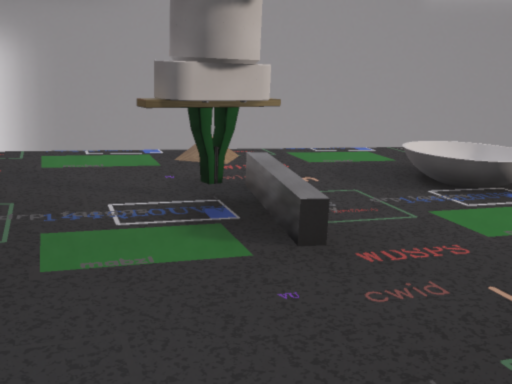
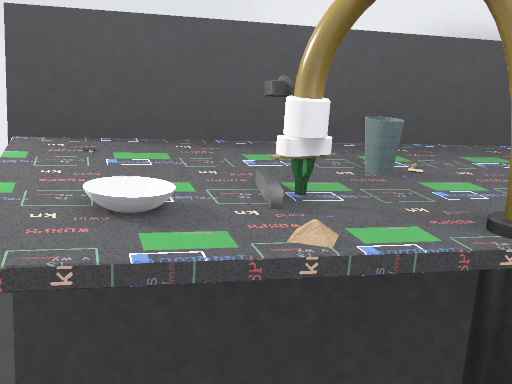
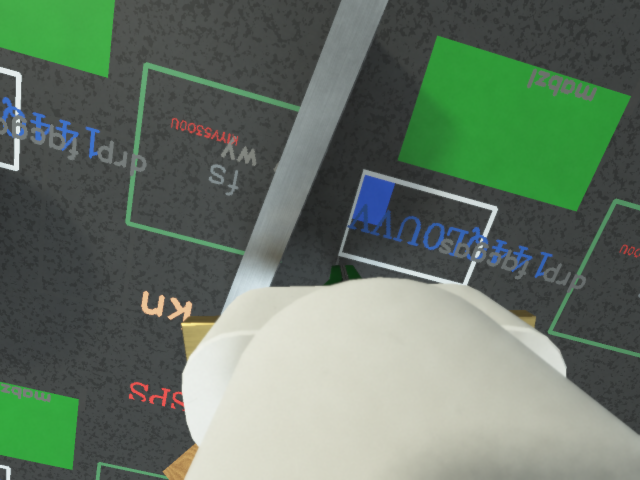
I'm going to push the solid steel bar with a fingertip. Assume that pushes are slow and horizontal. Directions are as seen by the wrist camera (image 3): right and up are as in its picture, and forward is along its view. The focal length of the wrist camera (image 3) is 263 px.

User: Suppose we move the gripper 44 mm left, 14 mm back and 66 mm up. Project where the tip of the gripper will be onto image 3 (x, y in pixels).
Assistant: (262, 156)

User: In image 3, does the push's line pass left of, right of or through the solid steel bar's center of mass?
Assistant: Left of it

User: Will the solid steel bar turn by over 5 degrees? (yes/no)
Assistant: yes
